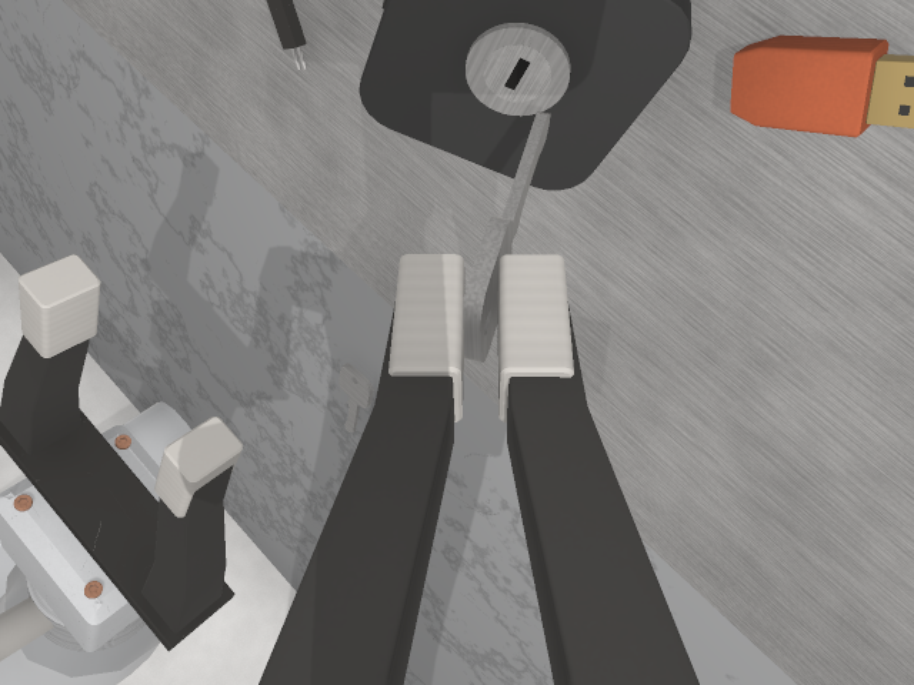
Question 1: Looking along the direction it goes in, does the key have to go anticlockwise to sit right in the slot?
No

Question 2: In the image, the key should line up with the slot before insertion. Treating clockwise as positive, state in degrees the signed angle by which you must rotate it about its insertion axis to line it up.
+23.6°

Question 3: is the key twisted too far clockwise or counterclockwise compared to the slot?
counterclockwise

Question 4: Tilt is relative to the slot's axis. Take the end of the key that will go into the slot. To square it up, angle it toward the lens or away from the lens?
Away from the lens

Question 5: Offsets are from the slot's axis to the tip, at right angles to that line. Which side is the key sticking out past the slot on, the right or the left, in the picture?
right

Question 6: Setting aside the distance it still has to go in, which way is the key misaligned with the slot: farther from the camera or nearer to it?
Farther

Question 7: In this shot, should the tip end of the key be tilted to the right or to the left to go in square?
It should be tilted to the left.
